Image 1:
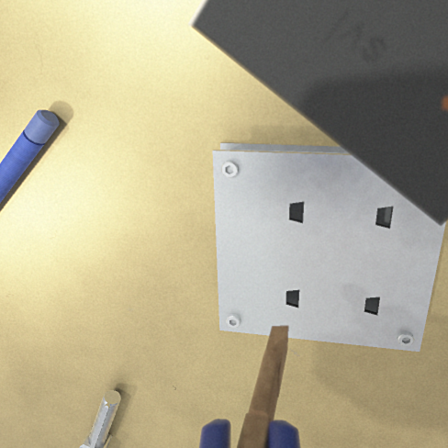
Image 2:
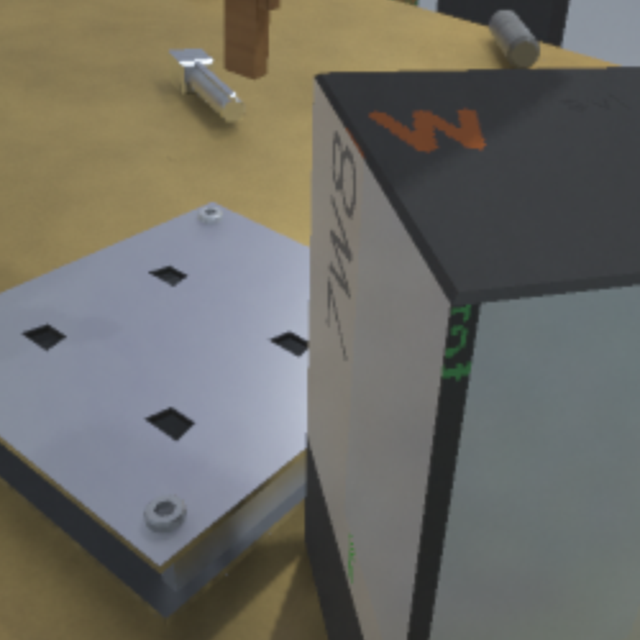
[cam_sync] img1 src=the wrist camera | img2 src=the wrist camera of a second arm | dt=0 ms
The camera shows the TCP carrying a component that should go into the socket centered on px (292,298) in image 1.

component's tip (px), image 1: (280, 335)
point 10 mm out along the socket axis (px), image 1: (290, 316)
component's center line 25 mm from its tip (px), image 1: (257, 435)
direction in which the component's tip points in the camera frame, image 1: [0.23, -0.37, 0.90]
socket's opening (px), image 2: (169, 275)
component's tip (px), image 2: (247, 73)
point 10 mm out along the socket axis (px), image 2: (165, 230)
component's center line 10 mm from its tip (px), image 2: (249, 7)
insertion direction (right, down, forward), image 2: [-0.08, 0.85, 0.51]
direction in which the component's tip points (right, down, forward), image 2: [-0.12, 0.88, 0.47]
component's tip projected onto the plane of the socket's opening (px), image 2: (253, 316)
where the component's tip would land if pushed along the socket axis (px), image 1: (292, 241)
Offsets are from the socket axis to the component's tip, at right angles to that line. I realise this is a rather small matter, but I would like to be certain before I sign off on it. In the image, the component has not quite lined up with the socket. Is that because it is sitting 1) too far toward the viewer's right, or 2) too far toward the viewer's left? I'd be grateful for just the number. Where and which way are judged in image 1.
2
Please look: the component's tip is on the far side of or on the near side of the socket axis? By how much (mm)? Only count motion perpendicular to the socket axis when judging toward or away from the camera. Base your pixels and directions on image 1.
near side, 21.9 mm
